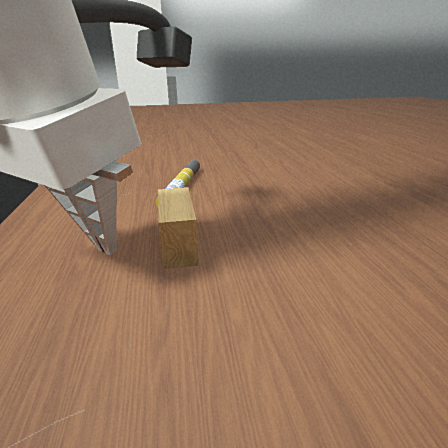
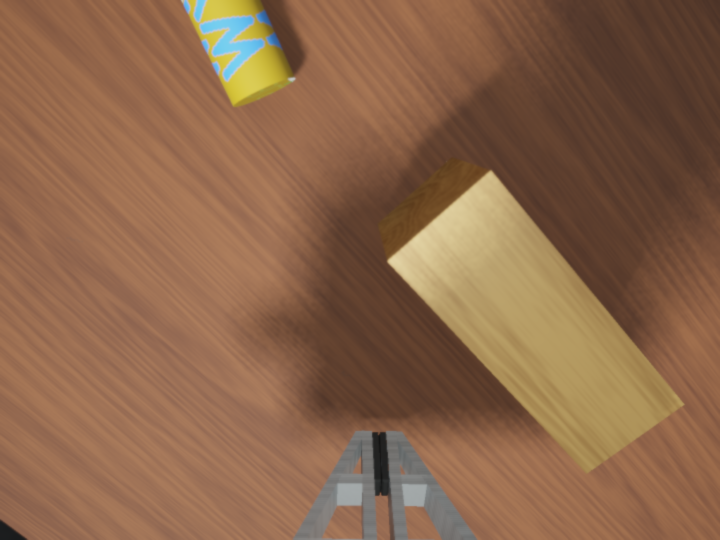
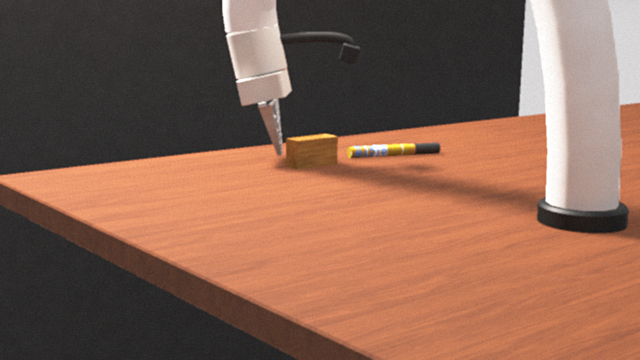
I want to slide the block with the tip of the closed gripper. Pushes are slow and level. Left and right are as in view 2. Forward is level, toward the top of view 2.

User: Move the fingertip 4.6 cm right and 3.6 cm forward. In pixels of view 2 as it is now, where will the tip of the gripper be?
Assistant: [549, 320]

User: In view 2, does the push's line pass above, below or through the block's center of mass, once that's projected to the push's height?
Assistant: Below it

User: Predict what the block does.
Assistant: It slides, and turns counterclockwise by about 35° (seen from above).
